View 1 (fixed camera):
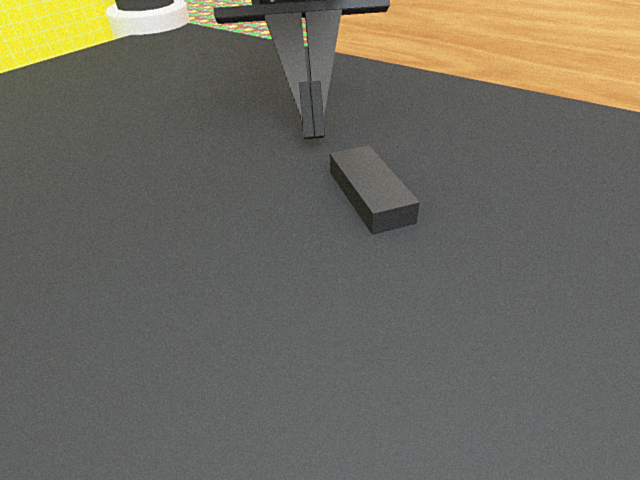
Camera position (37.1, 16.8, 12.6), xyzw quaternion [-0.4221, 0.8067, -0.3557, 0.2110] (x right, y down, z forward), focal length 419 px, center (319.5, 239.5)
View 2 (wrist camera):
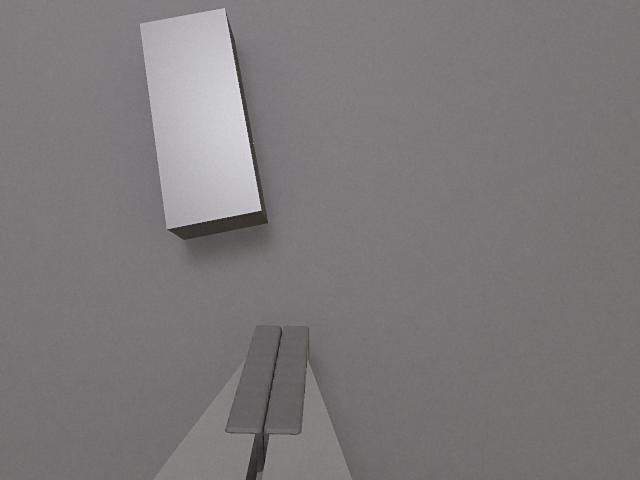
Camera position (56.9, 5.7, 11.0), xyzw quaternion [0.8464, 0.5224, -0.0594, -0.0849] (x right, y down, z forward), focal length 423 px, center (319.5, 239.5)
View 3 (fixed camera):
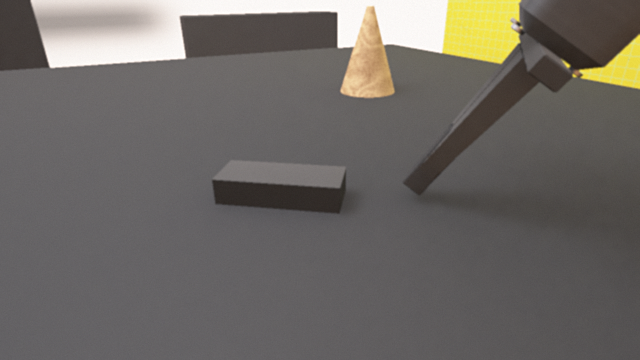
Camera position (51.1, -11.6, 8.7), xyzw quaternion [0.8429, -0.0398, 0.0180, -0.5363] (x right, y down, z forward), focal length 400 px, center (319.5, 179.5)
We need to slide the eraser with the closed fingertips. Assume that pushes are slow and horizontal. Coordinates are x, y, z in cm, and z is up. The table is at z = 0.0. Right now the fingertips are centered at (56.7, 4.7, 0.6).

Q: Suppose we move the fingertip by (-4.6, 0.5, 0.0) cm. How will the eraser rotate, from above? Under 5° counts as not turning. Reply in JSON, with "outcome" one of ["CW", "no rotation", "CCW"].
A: {"outcome": "no rotation"}
